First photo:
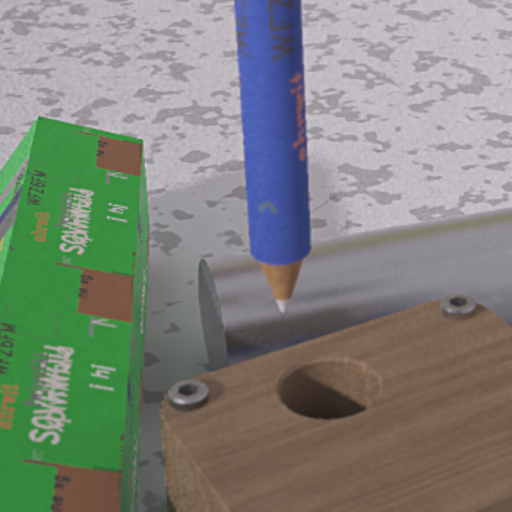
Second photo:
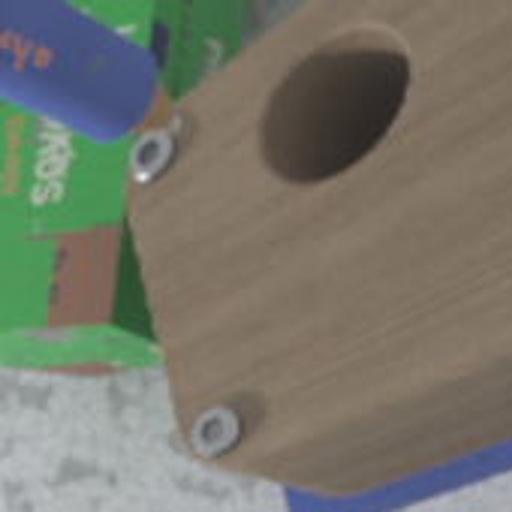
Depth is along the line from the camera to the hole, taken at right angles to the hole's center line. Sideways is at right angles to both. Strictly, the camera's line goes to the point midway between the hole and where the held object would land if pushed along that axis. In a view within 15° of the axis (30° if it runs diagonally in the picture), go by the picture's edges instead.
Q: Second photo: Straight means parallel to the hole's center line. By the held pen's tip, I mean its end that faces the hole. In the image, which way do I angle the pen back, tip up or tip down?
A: Tip down
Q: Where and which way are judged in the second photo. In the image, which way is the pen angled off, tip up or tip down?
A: Tip up
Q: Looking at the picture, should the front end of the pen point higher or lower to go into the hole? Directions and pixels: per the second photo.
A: lower
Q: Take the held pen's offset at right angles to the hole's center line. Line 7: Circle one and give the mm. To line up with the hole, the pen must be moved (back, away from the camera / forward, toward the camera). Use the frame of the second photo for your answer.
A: Forward, toward the camera, 1.4 mm
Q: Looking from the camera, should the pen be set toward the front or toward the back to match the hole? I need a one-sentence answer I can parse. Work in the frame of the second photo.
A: It should be set toward the front.
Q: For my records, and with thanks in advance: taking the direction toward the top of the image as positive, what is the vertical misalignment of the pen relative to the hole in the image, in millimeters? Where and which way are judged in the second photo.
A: -9.6 mm
